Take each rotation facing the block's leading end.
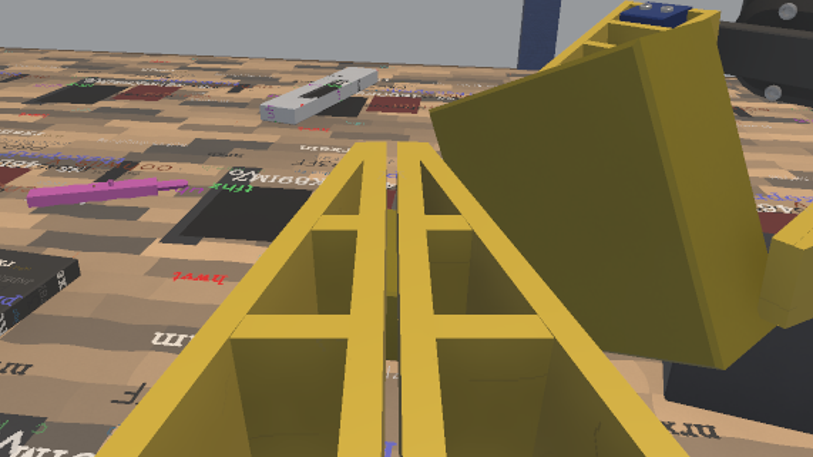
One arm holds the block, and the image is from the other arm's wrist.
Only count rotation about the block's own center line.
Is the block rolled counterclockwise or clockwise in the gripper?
Counterclockwise
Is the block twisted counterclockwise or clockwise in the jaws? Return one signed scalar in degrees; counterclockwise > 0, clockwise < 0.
24
